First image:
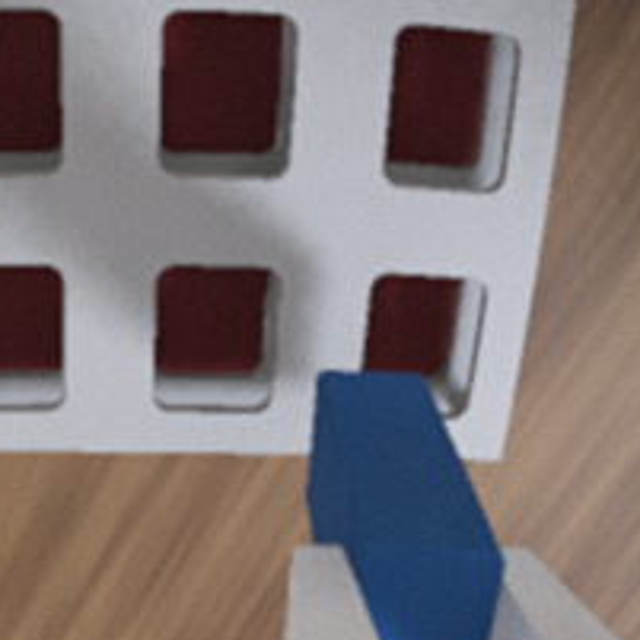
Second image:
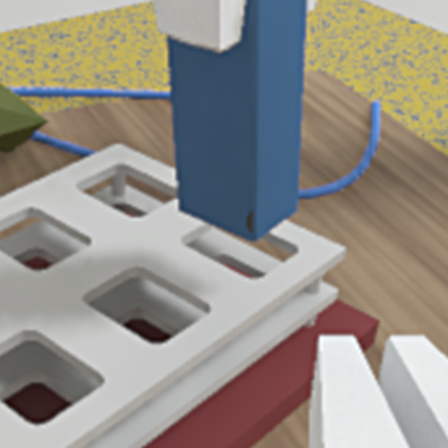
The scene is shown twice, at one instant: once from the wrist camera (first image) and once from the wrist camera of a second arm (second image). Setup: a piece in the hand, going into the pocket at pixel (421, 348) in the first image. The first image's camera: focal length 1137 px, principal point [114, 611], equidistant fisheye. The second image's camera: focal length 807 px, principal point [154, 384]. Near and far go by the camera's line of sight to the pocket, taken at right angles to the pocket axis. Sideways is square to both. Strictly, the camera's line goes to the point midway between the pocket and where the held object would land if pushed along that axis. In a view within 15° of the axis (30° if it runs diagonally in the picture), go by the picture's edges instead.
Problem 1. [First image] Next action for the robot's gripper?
Swing the piece's rear end 4° further from the camera, pivoting on its tip. Move the piece 16.0 mm to the right. Then push it straight in.

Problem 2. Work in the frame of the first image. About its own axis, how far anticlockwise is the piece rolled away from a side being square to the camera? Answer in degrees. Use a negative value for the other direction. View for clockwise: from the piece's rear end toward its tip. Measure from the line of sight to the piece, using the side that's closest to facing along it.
-21
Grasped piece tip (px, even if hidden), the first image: [364, 440]
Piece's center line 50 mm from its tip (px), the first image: [411, 606]
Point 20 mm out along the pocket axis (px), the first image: [449, 397]
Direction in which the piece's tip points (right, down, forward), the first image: [0.07, -0.56, 0.83]
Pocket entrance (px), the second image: [239, 244]
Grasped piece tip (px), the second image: [237, 210]
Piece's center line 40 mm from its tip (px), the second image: [235, 49]
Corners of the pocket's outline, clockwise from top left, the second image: [175, 240], [225, 211], [304, 248], [255, 282]
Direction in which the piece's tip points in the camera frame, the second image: [0.08, 0.72, 0.69]
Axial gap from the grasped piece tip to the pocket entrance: 20.2 mm
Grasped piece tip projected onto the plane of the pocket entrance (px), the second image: [231, 277]
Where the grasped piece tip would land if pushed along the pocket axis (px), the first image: [344, 387]

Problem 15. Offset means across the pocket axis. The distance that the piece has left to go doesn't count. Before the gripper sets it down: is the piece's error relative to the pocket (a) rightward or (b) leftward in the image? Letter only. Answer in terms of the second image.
b

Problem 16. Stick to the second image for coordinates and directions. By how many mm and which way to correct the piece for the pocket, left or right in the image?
1.3 mm right
